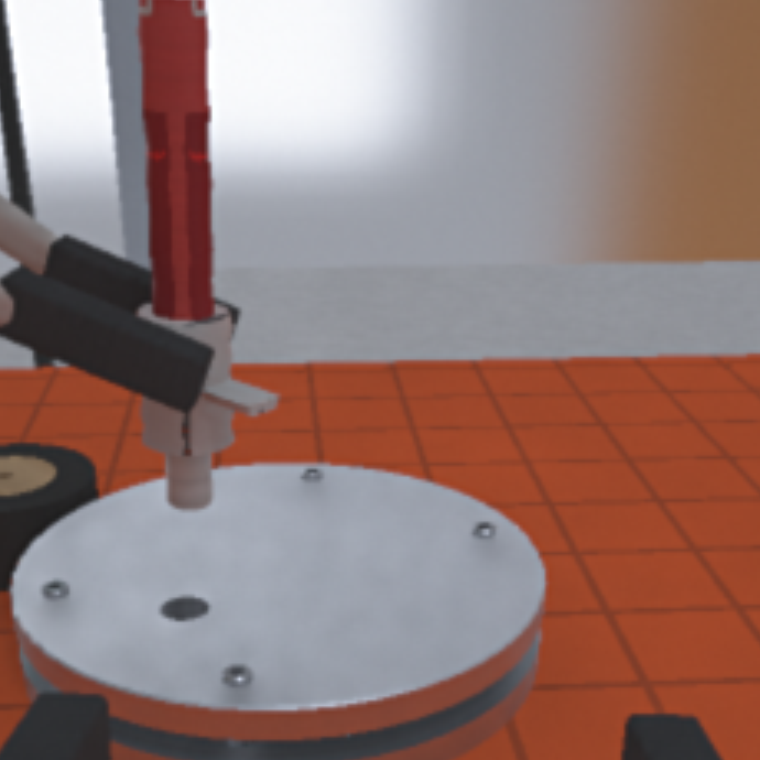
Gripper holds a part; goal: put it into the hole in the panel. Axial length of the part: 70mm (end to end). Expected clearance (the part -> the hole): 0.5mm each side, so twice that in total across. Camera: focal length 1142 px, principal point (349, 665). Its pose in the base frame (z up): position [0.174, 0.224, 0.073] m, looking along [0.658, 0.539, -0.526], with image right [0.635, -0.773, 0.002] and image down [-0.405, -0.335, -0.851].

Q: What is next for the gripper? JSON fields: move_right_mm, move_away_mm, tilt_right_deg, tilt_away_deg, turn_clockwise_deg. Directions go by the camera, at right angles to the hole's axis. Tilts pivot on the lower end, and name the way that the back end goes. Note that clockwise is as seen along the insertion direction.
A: {"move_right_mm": -2.3, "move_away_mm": -3.2, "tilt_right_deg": -2, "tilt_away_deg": 1, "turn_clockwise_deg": 0}

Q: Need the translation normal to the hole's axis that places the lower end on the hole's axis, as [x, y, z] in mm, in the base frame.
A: [-3.9, -0.8, 0.0]

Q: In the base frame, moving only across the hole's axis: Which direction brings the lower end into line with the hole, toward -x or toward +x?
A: -x

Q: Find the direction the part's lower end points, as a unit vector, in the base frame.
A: [-0.02, 0.04, -1.00]

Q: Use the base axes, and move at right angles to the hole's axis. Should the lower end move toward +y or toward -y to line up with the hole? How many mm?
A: 0.8 mm -y
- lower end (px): (190, 501)
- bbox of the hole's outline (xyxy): [159, 596, 209, 620]
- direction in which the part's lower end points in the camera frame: [-0.04, 0.84, 0.54]
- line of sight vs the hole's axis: 61°
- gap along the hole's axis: 17.7 mm
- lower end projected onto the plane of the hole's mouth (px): (197, 598)
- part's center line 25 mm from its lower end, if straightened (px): (178, 346)
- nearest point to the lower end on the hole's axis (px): (176, 510)
